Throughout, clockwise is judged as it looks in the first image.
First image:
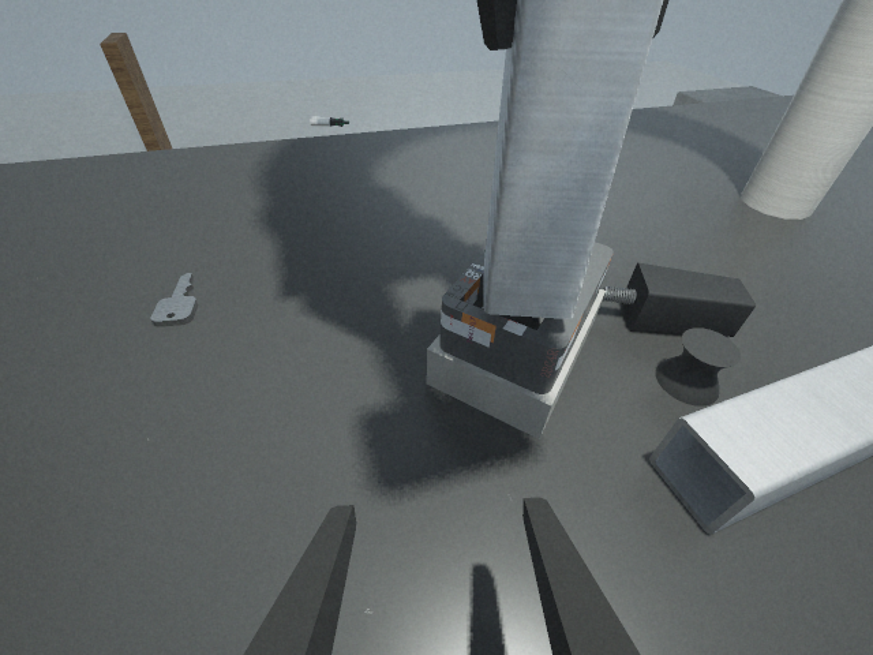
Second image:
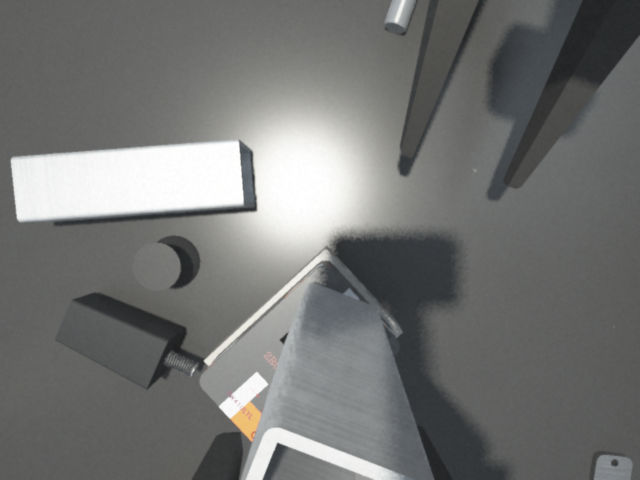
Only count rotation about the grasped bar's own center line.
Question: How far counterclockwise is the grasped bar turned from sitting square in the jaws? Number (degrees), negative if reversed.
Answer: -24
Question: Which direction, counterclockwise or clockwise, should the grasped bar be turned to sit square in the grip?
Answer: counterclockwise
